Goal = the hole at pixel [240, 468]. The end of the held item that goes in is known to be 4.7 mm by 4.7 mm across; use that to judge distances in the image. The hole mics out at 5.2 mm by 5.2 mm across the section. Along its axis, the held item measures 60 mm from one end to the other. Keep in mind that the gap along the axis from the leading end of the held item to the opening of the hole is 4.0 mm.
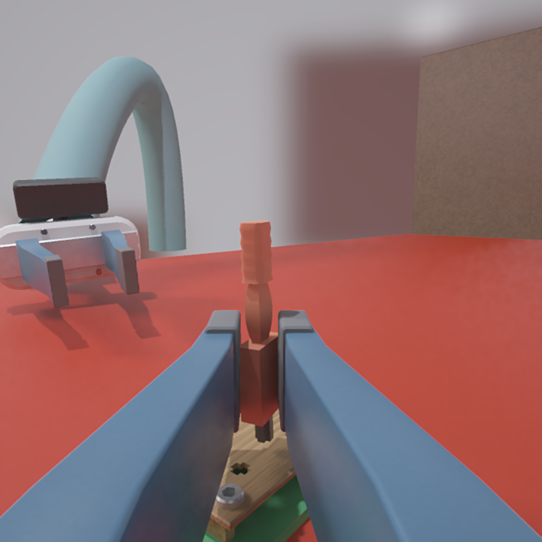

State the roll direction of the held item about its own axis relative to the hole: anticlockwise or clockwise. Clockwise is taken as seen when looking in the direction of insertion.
anticlockwise
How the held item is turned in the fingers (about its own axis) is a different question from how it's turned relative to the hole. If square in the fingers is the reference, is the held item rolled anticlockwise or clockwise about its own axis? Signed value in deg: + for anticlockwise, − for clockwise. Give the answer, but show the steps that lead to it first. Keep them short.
Across its tip, its midline runs from (257, 436) to (272, 440)
Square in the fingers, that would run from (256, 438) to (272, 437)
So it's rolled about 27° clockwise
Answer: -27
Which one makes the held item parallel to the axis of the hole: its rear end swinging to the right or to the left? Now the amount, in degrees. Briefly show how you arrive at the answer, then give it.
Tip at (264, 438)
50 mm back along its center line: (256, 262)
If it were straight, that would be at (264, 261)
The difference has a component of 7.8 px to the left
At about 3.84 px/mm, that's 7.8 / 3.84 = 2.0 mm
Its rear end leans asin(2.0 / 50) = 2° that way, so its tip points to the right
Answer: 2° right
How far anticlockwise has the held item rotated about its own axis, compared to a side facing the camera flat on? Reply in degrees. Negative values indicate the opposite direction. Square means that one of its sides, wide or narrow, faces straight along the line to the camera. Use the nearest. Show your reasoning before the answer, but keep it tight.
Across its tip, its midline runs from (257, 436) to (272, 440)
Square to the camera, that would run from (256, 438) to (272, 437)
So it's rolled about 28° clockwise
Answer: -28
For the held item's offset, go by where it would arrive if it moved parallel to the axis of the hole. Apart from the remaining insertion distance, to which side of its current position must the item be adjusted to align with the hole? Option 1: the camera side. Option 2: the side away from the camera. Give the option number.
1
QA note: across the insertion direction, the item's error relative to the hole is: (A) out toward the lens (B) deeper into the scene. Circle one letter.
B
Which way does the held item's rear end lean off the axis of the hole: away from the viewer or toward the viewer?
toward
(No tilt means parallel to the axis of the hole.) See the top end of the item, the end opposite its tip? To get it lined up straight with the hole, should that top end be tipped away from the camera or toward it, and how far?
Away from the camera, 2 degrees.
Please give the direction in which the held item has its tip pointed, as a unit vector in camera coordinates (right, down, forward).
[0.04, 0.98, 0.18]
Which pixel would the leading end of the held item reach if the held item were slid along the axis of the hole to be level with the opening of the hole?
(264, 451)
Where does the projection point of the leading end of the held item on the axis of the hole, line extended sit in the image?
(240, 454)
